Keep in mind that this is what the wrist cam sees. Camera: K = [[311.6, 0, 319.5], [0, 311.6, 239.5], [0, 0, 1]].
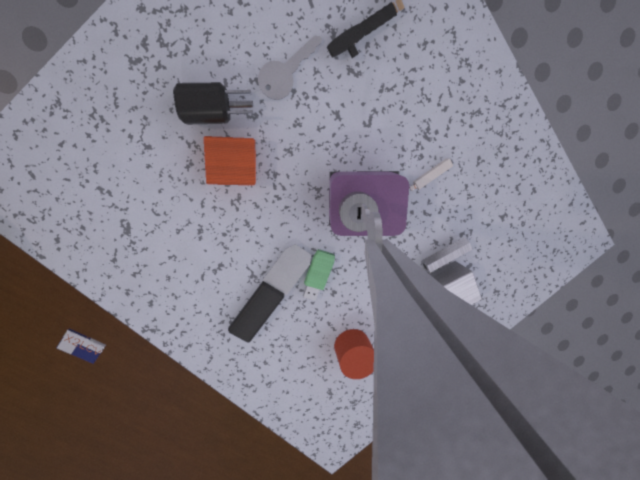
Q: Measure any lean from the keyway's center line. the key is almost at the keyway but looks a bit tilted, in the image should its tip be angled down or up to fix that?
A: its tip should be angled down.
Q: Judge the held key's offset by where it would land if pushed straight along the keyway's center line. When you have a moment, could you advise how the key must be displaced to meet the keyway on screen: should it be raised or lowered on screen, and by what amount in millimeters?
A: Lowered, 8.2 mm
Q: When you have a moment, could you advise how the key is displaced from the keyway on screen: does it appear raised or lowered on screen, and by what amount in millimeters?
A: Raised, 8.2 mm
